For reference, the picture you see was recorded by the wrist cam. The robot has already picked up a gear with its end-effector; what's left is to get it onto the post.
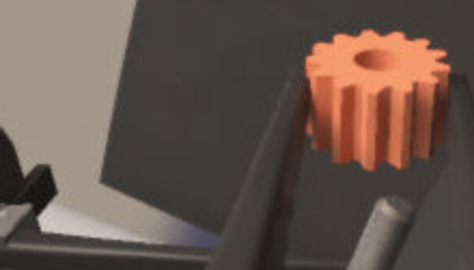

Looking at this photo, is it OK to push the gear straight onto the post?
Not yet. Tilt the gear's rear end 17° to the right and 11° away from the viewer, pivoting on its leading end. Move the gear 10.4 mm to the right and 5.8 mm away from the viewer. Then slide it straight on.
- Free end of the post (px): [399, 204]
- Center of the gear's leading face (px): [375, 132]
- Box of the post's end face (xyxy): [385, 195, 413, 213]
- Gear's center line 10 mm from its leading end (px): [377, 87]
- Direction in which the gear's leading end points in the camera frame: [-0.04, 0.91, 0.41]
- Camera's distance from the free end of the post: 16.8 cm
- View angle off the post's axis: 63°

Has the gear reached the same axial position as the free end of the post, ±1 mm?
No
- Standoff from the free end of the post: 15.3 mm
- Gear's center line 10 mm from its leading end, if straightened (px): [394, 88]
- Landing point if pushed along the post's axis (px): [348, 195]
